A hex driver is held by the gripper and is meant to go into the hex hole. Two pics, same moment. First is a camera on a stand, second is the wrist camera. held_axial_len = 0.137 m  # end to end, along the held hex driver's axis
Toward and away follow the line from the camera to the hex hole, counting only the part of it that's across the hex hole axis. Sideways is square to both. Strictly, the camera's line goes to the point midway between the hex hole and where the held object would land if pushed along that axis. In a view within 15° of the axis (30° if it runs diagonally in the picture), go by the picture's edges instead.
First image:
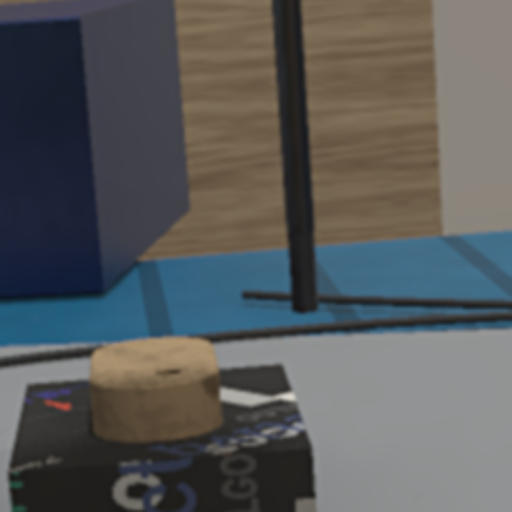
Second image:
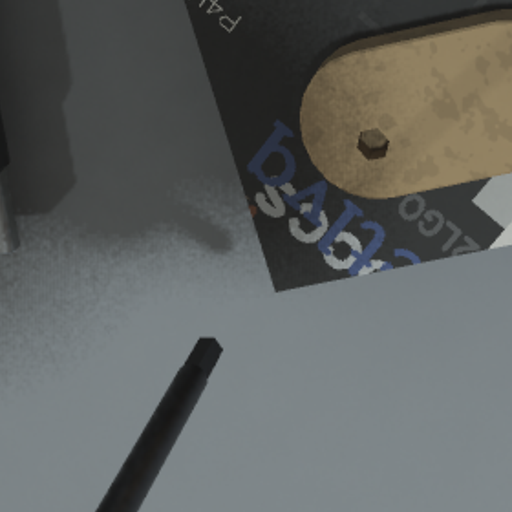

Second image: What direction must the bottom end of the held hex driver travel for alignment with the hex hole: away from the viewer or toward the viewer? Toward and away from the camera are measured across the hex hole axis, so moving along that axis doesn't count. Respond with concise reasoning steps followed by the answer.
The second image: tip at [208, 348], hex hole at [373, 144]
The first image: tip at [305, 311], hex hole at [168, 371]
Let g be the gap along the axis, d the offset away from the second image's camera, and s the offset to the right in the second image
s ≈ -5.9 mm
In the second image it looks 31.3 mm out along the axis: 0.28 g + 0.96 d + 0.04 s = 31.3
In the first image it looks 6.2 mm out along the axis: 0.98 g - 0.13 d + 0.14 s = 6.2
Solving: g = 11.1 mm, d = 29.6 mm
Final answer: toward

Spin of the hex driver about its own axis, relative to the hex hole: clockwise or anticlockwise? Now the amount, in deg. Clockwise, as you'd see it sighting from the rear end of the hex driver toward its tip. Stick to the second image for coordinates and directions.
12° clockwise

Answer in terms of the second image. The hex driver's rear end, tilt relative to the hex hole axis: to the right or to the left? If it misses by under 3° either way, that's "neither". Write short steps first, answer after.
Tip at [208, 348]
30 mm back along its center line: [154, 445]
If it were straight, that would be at [154, 445]
The difference has a component of 0.0 px to the left
At about 9.5 px/mm, that's 0.0 / 9.5 = 0.0 mm
Its rear end leans asin(0.0 / 30) = 0° that way
Final answer: neither

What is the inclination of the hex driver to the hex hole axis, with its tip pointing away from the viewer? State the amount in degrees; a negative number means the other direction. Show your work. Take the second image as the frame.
If it were straight, the hex driver would be seen about 24° from end-on
It's seen about 24° from end-on
Its rear end leans 24 - 24 = 0°
Final answer: 0

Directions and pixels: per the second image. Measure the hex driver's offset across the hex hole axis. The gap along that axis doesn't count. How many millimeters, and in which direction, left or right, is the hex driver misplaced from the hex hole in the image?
5.9 mm, left
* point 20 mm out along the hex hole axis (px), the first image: [157, 227]
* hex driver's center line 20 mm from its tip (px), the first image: [295, 151]
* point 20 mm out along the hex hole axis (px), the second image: [351, 189]
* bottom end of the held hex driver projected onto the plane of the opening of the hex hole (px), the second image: [226, 318]
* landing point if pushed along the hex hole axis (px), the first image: [311, 398]
